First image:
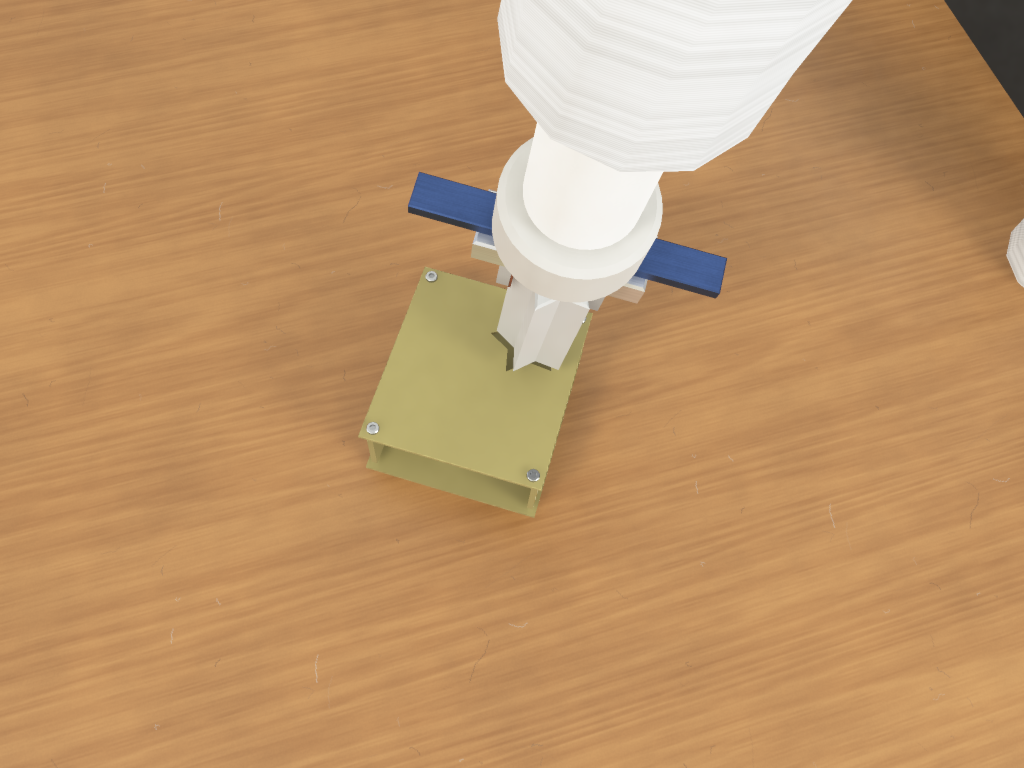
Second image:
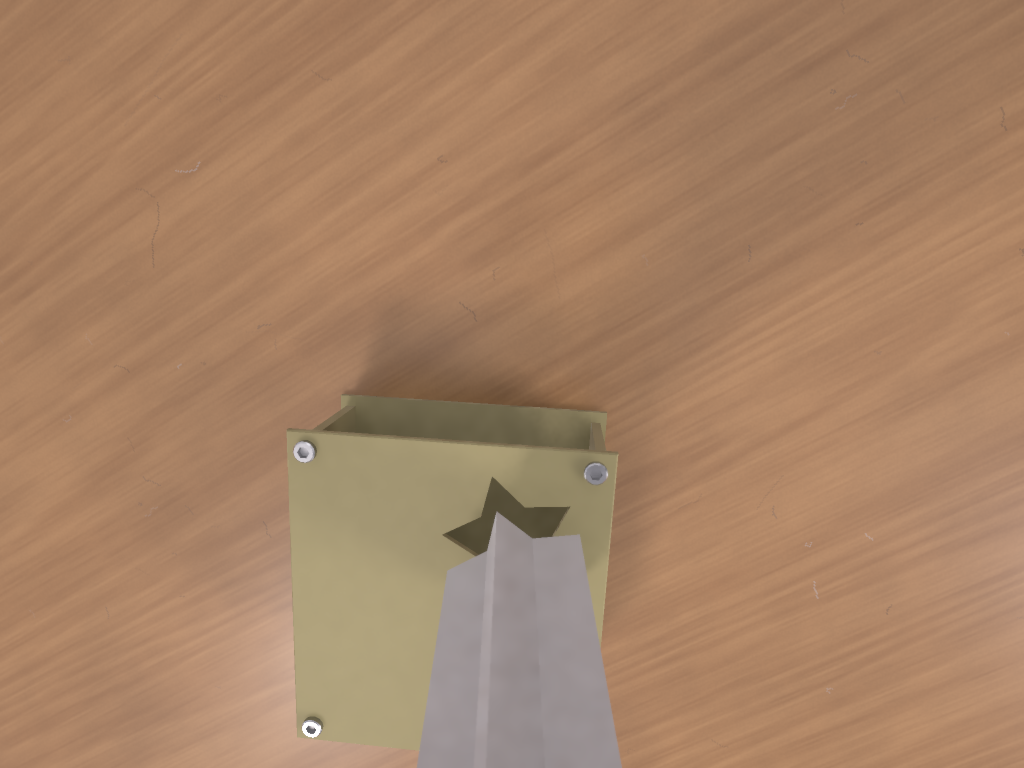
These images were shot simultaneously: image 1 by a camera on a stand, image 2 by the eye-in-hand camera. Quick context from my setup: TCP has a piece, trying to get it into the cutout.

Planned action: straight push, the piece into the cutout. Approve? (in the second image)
Not yet. Tilt the piece's rear end 6° left and 8° to the near side, pivoting on its leading end. Roll it 2° clockwise, as seen from its rear end. Move the piece 3.5 mm left and 2.6 mm to the near side. Then guide it straight in.
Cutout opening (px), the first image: [527, 343]
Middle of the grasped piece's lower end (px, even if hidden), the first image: [533, 341]
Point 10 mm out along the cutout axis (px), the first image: [528, 333]
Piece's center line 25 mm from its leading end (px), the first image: [540, 324]
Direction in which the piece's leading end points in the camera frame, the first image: [-0.09, 0.27, 0.96]
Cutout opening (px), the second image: [510, 540]
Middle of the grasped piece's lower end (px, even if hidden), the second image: [519, 568]
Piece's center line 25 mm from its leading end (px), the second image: [520, 639]
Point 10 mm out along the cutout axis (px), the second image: [507, 558]
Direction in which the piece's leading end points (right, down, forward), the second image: [0.00, -0.36, 0.93]
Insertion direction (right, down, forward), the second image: [0.08, -0.21, 0.97]
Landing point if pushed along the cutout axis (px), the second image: [521, 551]
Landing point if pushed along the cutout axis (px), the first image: [532, 350]
